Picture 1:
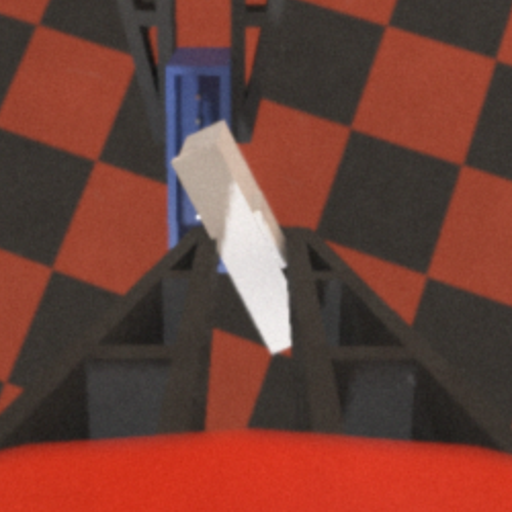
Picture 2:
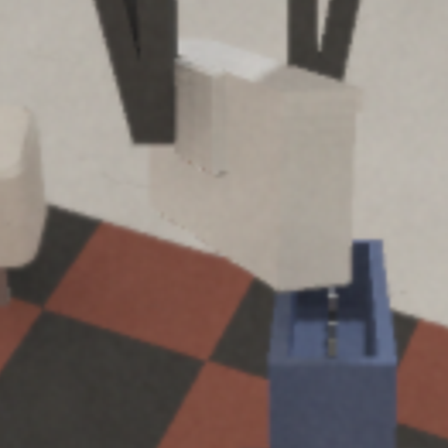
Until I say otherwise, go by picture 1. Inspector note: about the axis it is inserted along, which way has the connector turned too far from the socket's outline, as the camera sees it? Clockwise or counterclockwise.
counterclockwise
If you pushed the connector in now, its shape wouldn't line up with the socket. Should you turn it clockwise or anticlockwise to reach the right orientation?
Turn it clockwise.
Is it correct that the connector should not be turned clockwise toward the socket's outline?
No
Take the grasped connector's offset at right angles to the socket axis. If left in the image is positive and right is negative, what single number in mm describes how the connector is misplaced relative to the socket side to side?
-9.3 mm
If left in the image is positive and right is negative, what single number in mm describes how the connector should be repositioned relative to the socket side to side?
+9.3 mm
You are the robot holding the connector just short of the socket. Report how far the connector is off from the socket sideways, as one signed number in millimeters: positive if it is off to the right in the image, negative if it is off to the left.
+9.3 mm
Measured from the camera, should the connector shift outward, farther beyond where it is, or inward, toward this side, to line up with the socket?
Inward
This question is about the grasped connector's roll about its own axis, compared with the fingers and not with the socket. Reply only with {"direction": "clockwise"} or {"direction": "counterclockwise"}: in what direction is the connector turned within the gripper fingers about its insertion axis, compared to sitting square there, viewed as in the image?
{"direction": "counterclockwise"}
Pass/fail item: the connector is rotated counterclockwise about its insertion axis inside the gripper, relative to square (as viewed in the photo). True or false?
True
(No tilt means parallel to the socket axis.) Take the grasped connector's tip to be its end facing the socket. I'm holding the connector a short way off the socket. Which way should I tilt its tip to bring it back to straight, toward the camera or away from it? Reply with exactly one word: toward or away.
away
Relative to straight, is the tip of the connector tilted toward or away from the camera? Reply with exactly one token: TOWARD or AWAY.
TOWARD
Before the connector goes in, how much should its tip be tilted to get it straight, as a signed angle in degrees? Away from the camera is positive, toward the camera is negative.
+2°
